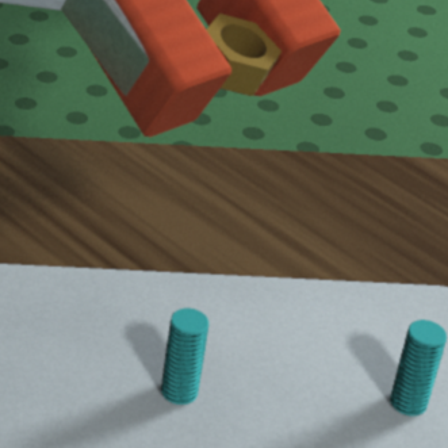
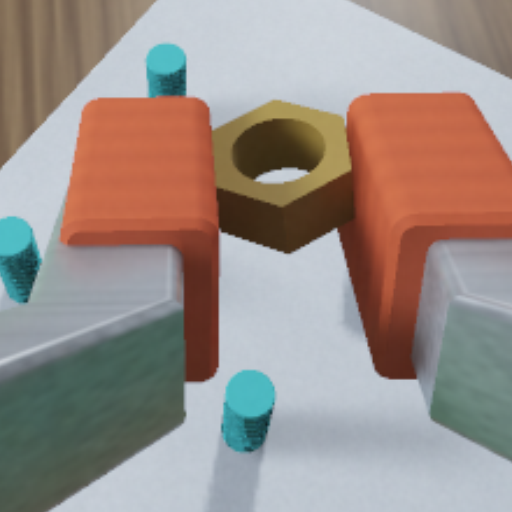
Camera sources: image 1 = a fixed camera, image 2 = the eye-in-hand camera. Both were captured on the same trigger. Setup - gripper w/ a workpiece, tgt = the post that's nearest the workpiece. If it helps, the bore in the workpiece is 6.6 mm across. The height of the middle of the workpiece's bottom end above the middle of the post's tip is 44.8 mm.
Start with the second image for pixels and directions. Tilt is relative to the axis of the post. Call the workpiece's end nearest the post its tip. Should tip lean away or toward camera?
away

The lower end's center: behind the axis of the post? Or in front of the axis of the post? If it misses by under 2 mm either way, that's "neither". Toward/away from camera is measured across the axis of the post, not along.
neither

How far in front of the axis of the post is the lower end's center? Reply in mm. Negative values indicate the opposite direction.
0.0
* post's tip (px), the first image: [190, 320]
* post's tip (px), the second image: [250, 393]
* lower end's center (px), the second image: [285, 200]
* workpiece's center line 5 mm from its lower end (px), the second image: [278, 150]
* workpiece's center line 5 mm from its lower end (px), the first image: [243, 41]
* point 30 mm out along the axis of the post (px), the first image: [214, 159]
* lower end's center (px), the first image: [227, 69]

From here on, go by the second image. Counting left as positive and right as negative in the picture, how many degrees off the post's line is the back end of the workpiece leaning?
13°

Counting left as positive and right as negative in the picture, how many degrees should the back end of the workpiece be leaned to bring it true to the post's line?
-13°
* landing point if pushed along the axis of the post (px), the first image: [189, 320]
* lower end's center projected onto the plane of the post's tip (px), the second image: [250, 393]
